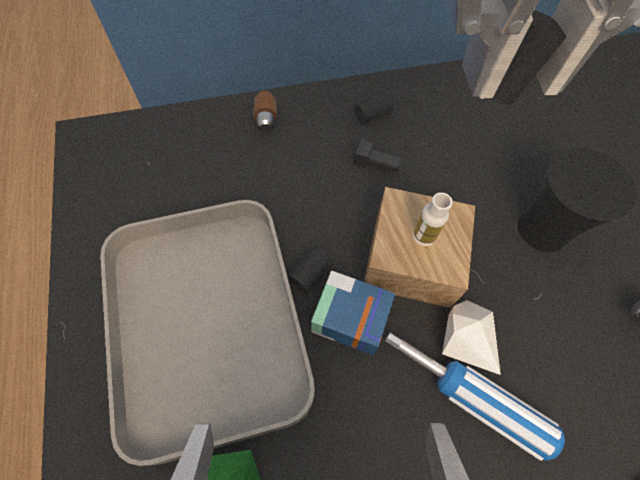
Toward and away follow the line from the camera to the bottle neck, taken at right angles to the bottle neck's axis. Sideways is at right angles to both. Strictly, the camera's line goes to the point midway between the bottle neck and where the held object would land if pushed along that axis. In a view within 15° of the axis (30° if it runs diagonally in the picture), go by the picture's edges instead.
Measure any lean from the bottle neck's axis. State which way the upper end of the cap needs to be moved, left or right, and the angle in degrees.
Left, 10 degrees
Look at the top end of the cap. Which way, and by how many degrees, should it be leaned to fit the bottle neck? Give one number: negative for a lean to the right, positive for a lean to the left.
+10°
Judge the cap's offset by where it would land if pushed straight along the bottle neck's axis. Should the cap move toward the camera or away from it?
toward
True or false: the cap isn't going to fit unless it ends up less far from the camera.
True
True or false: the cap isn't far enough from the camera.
False
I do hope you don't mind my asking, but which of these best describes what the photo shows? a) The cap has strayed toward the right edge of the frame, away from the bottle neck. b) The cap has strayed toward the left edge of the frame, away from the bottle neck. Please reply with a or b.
b
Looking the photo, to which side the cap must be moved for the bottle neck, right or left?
Right
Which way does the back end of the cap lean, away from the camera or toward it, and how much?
Away from the camera, 14 degrees.
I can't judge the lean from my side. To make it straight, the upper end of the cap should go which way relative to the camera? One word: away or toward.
toward
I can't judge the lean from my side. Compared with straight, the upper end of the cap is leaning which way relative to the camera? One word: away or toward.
away
